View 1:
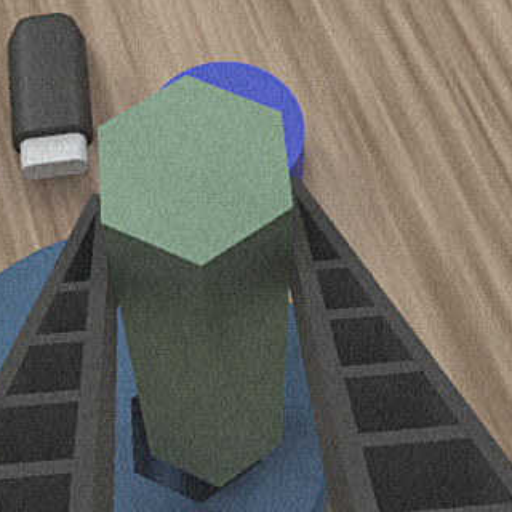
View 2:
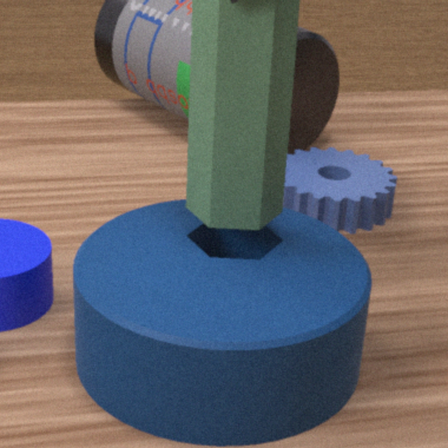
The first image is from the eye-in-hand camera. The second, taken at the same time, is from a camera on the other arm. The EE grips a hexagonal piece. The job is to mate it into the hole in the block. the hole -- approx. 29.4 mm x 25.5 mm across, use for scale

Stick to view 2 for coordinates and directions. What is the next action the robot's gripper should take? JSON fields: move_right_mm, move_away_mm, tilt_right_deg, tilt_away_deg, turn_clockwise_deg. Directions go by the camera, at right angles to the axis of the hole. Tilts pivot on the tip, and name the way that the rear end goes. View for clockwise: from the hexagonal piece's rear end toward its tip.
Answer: {"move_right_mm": 0.7, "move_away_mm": -3.9, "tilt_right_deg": 0, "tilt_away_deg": -1, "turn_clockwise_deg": 0}

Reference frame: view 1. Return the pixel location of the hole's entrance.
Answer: (195, 429)

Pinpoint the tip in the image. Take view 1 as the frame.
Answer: (213, 411)

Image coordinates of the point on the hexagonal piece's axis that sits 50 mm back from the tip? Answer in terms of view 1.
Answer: (205, 310)

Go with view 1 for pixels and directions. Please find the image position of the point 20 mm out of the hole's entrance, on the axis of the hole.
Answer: (190, 394)

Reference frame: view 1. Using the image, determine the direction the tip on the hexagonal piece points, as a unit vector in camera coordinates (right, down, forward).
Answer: [0.03, 0.57, 0.82]

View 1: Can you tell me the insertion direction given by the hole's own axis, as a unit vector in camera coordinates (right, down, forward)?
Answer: [0.04, 0.57, 0.82]

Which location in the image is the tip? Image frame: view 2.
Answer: (234, 209)

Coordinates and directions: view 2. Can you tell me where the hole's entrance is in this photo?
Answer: (234, 237)

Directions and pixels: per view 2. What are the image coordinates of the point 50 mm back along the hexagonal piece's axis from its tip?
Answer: (243, 47)

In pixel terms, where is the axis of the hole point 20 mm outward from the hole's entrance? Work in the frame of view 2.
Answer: (238, 177)

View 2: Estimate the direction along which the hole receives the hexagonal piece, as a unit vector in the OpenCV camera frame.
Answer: [-0.08, 0.84, 0.53]

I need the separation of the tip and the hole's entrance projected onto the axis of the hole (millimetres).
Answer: 7.5 mm

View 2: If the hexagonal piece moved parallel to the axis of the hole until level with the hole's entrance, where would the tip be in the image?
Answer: (233, 231)

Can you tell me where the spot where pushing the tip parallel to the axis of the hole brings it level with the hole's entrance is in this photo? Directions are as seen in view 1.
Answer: (214, 424)
